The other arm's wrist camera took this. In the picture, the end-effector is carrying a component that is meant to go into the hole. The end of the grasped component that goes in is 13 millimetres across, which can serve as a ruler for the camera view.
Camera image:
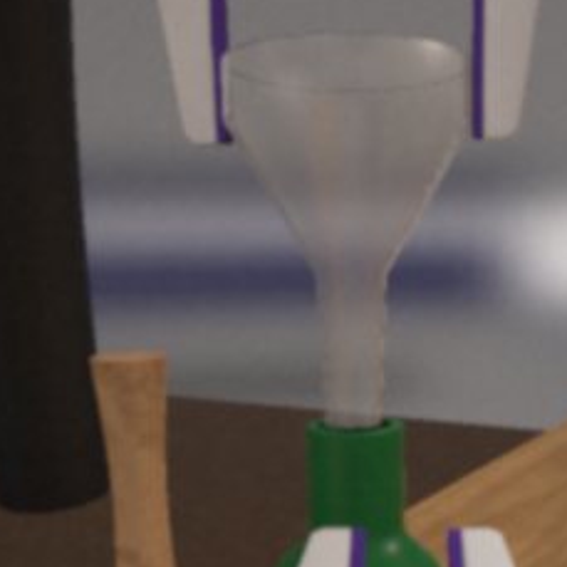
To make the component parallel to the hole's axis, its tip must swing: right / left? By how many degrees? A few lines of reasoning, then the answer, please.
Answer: Tip at (353, 423)
50 mm back along its center line: (349, 150)
If it were straight, that would be at (346, 148)
The difference has a component of 2.6 px right
At about 5.57 px/mm, that's 2.6 / 5.57 = 0.5 mm
Its rear end leans asin(0.5 / 50) = 1° that way, so its tip points left
So: 1° right
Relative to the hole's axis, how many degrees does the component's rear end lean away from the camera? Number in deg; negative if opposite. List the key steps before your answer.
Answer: If it were straight, the component would be seen about 78° from end-on
It's seen about 82° from end-on
Its rear end leans 82 - 78 = 4° farther from the camera, so its tip points closer to the camera
So: +4
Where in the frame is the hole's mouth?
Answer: (354, 424)
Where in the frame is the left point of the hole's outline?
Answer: (317, 424)
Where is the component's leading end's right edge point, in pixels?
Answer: (380, 423)
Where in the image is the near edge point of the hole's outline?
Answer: (354, 431)
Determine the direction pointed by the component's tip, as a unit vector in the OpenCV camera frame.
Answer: [0.00, 0.99, 0.17]
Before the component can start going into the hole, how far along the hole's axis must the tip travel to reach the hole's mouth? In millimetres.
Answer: 0.4 mm
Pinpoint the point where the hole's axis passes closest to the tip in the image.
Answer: (354, 421)
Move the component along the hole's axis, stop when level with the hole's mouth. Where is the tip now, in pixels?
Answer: (353, 426)
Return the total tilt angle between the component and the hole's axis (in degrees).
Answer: 3
